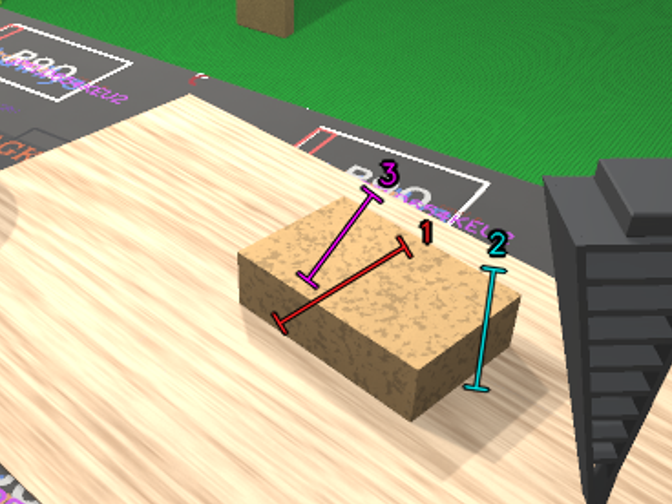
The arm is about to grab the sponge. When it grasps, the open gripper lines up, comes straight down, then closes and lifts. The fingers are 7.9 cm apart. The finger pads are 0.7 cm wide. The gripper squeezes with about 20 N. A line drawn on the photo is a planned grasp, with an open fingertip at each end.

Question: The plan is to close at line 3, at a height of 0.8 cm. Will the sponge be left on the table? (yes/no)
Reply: yes
